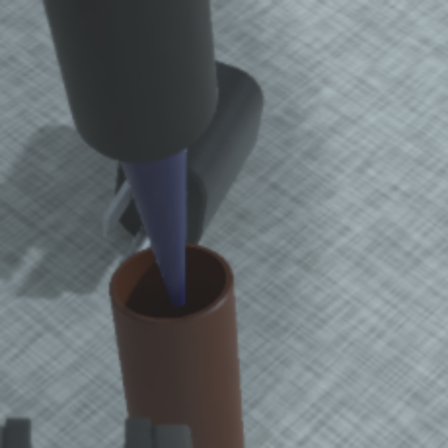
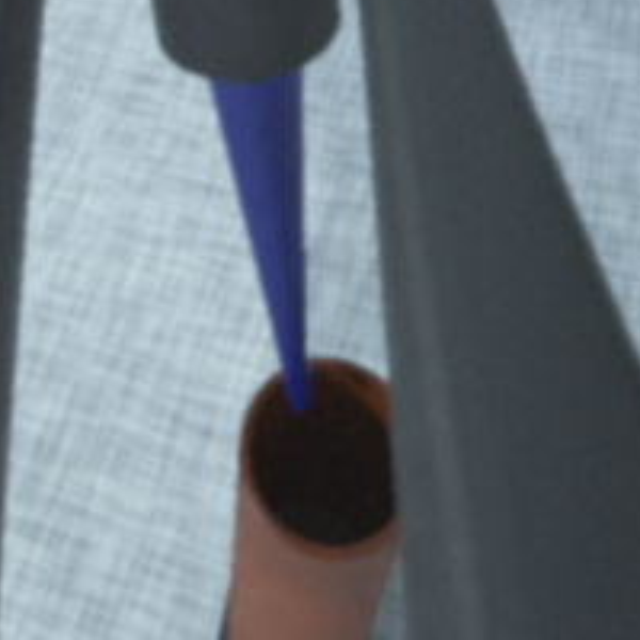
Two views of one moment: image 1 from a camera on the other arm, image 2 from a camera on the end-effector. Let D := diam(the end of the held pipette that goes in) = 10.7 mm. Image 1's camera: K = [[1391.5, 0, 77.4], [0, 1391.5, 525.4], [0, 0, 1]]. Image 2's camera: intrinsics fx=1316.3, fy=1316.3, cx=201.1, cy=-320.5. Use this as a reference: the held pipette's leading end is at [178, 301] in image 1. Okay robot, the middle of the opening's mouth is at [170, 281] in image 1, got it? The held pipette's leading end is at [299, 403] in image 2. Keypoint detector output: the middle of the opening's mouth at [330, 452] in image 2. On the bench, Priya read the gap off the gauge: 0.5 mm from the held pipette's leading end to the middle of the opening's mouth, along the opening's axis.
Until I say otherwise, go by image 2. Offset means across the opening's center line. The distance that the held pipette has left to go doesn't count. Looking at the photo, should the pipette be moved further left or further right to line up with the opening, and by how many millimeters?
Further right, 4 mm
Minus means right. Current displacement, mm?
4 mm
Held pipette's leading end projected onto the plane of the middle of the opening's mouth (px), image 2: [299, 405]
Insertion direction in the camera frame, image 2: [0.00, 0.73, 0.68]
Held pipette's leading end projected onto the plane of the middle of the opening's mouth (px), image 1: [178, 303]
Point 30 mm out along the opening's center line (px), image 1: [154, 125]
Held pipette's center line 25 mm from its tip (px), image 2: [277, 239]
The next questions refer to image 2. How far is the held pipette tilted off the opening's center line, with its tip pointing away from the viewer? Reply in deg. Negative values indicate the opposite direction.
-17.8
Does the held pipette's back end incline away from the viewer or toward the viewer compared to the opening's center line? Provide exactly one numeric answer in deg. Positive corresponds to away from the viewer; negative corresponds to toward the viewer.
+17.8
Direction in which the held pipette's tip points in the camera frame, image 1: [0.15, 0.32, 0.94]
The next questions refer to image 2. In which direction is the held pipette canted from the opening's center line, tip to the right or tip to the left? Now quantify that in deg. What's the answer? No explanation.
11.5° right
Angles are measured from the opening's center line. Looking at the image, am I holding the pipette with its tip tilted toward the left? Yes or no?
No
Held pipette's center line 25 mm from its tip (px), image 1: [164, 220]
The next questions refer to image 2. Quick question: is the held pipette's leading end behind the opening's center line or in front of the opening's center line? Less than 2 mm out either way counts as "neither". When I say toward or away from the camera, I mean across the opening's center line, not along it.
Behind
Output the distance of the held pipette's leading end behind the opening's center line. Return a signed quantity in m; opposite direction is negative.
+0.004
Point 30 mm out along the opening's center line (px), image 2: [350, 348]
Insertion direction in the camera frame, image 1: [0.13, 0.64, 0.76]
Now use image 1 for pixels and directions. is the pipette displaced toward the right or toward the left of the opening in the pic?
toward the right
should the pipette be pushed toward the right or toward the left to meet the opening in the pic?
toward the left
